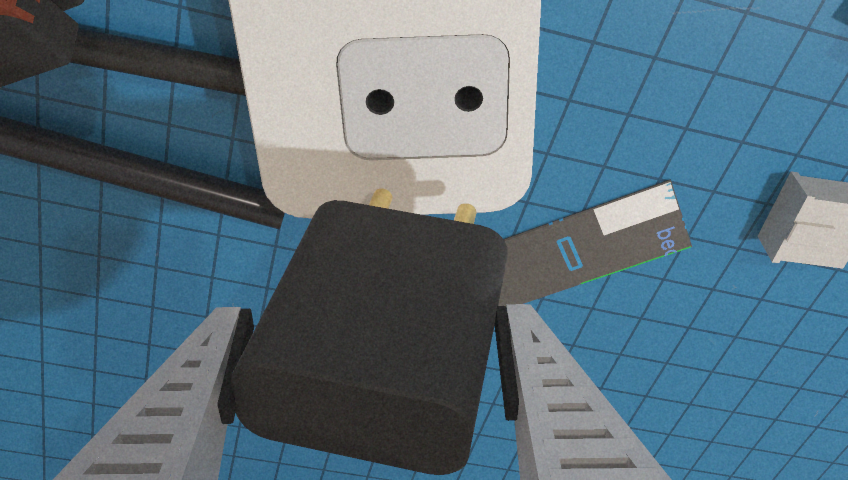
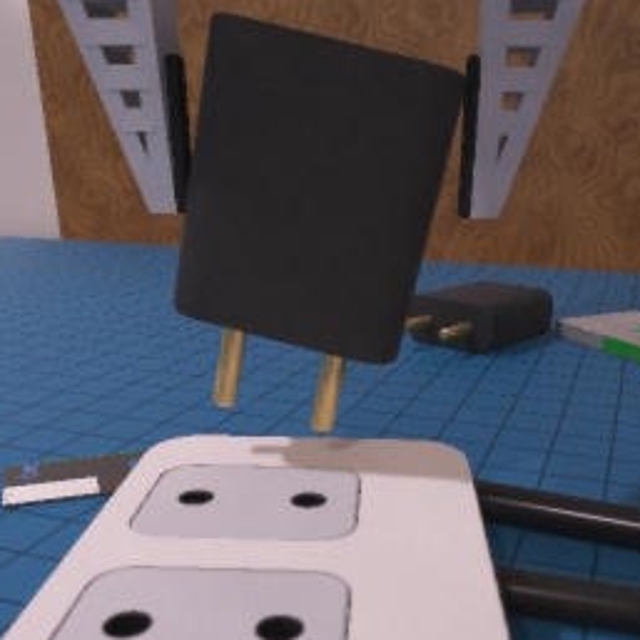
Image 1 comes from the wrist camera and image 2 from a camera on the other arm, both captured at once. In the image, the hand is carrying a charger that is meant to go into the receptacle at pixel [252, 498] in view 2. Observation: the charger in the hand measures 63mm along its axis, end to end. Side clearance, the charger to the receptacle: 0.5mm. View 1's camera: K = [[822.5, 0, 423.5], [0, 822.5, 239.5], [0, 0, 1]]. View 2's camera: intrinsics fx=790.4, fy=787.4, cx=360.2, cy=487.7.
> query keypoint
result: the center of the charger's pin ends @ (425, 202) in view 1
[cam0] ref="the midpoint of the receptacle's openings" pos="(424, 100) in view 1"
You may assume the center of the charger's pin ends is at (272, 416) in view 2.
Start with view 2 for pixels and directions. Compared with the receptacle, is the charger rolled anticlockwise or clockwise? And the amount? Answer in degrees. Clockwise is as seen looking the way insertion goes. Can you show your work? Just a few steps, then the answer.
Across its tip, its midline runs from (213, 400) to (331, 431)
Matched to the receptacle, that would run from (211, 402) to (332, 429)
So it's rolled about 6° clockwise
Answer: clockwise, 6 deg
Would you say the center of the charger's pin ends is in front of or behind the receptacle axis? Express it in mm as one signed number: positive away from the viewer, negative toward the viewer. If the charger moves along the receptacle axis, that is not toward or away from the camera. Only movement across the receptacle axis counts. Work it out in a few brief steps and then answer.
View 2: tip at (272, 416), receptacle at (252, 498)
View 1: tip at (425, 202), receptacle at (424, 100)
Let g be the gap along the axis, d the offset away from view 2's camera, and s the offset to the right in view 2
s ≈ 4.1 mm
In view 2 it looks 15.5 mm out along the axis: 0.91 g + 0.42 d - 0.01 s = 15.5
In view 1 it looks 22.4 mm out along the axis: 0.46 g + 0.87 d + 0.15 s = 22.4
Solving: g = 7.3 mm, d = 21.2 mm
Answer: +21.2
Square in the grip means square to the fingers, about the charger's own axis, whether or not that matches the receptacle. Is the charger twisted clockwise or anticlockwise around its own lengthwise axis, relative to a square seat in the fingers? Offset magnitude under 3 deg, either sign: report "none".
clockwise
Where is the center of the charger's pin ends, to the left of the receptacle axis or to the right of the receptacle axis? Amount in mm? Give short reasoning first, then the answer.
Tip at (272, 416), receptacle at (252, 498)
Gap along the axis ≈ 7.4 mm
Pushed straight in, it lands at (273, 452)
Its miss has a component of 23.2 px to the right
Scale that way ≈ 5.59 px/mm
Offset = 23.2 / 5.59 = 4.2 mm
Answer: right, 4.2 mm
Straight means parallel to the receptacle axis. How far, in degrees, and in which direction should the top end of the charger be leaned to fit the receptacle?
12° to the left
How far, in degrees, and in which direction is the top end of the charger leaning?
12° to the right
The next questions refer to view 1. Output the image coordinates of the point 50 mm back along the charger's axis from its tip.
(368, 366)
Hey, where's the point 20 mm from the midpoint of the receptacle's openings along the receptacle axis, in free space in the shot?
(425, 148)
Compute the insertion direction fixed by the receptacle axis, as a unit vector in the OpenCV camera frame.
[-0.01, -0.61, 0.80]
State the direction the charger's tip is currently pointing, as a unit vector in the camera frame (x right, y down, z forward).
[0.20, -0.61, 0.77]
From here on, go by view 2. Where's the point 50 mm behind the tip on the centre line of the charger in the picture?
(326, 133)
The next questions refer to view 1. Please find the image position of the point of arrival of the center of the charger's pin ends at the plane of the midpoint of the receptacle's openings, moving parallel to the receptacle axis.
(424, 184)
